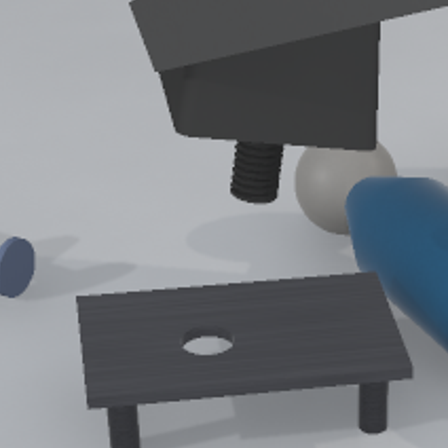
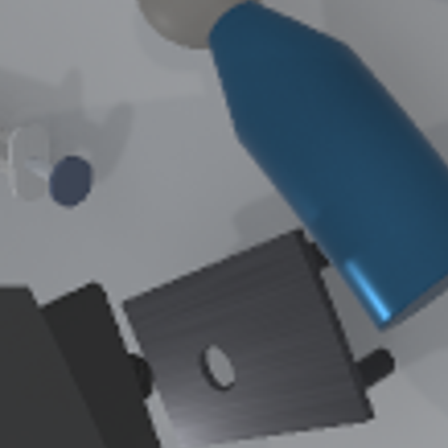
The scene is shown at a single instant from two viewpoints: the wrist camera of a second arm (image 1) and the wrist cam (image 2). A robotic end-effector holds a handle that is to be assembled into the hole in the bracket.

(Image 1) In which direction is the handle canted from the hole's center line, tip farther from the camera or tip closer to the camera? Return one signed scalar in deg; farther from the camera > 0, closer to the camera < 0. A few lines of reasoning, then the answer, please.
If it were straight, the handle would be seen about 63° from end-on
It's seen about 68° from end-on
Its tail end leans 68 - 63 = 5° farther from the camera, so its tip points closer to the camera
=> -5

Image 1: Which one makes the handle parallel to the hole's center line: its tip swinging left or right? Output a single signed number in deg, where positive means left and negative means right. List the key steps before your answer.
Tip at (253, 194)
20 mm back along its center line: (268, 74)
If it were straight, that would be at (249, 77)
The difference has a component of 19.4 px right
At about 6.46 px/mm, that's 19.4 / 6.46 = 3.0 mm
Its tail end leans asin(3.0 / 20) = 9° that way, so its tip points left
=> -9

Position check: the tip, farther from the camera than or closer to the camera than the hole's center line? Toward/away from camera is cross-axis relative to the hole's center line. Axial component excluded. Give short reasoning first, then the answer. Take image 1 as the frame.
Image 1: tip at (253, 194), hole at (207, 340)
Image 2: tip at (138, 376), hole at (216, 369)
Let g be the gap along the axis, d the offset away from image 1's camera, and s the offset to the right in image 1
s ≈ 8.5 mm
In image 1 it looks 23.1 mm out along the axis: 0.85 g + 0.53 d - 0.01 s = 23.1
In image 2 it looks -4.9 mm across the axis (down is positive): -0.97 d + 0.24 s = -4.9
Solving: g = 22.8 mm, d = 7.2 mm
=> Farther
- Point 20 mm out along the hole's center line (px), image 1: (201, 233)
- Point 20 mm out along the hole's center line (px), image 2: (135, 411)
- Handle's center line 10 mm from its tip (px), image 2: (94, 394)
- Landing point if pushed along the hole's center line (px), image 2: (234, 328)
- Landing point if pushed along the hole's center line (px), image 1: (257, 316)
